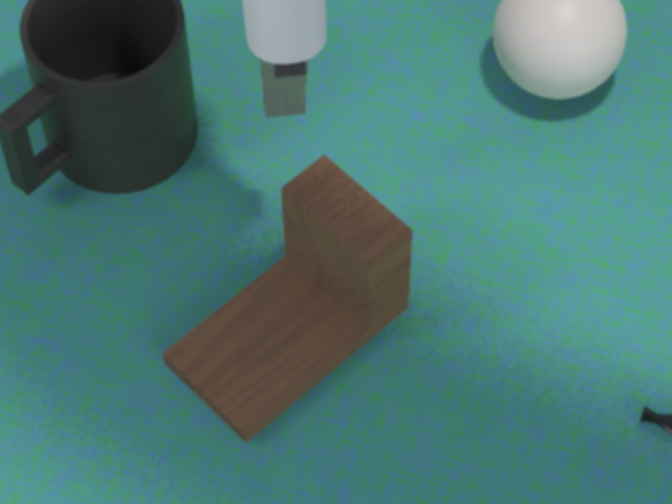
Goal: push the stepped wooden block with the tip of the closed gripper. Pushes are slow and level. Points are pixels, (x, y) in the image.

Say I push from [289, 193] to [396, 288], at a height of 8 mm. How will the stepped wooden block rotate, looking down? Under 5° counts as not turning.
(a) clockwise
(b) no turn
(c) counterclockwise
a
